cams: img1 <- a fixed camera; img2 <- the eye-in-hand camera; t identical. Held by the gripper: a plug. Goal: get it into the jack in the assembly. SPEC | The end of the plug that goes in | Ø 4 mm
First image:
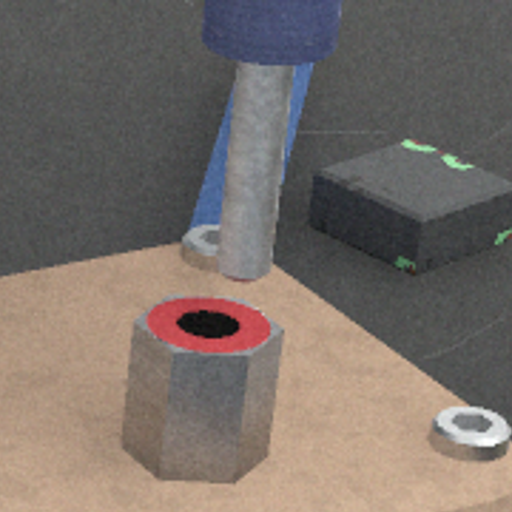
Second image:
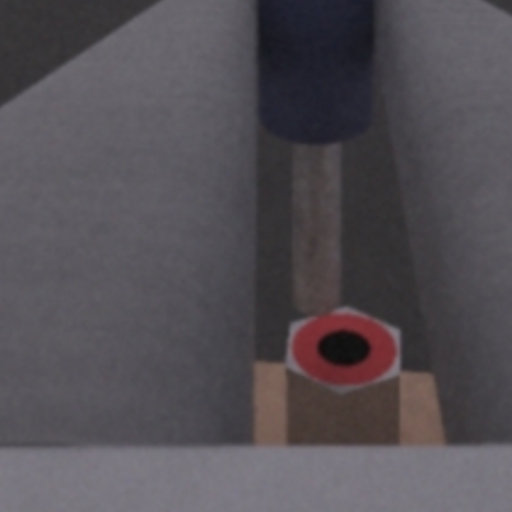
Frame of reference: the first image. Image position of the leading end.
[242, 274]
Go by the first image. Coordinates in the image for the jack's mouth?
[208, 324]
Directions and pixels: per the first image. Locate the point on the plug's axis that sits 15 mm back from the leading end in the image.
[264, 81]
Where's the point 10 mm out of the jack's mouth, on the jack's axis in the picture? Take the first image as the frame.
[223, 199]
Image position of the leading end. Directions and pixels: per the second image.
[316, 306]
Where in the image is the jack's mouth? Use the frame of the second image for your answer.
[344, 348]
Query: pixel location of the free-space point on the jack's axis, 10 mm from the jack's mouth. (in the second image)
[343, 243]
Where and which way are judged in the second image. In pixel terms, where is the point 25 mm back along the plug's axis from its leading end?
[315, 36]
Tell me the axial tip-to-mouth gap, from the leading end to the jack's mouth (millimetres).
3.7 mm
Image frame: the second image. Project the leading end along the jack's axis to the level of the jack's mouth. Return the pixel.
[317, 345]
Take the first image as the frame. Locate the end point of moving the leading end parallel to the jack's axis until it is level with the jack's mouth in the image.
[236, 320]
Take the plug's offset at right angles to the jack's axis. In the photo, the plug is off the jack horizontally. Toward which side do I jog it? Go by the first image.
The left side
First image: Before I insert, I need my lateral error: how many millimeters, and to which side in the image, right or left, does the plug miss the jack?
2.0 mm, right
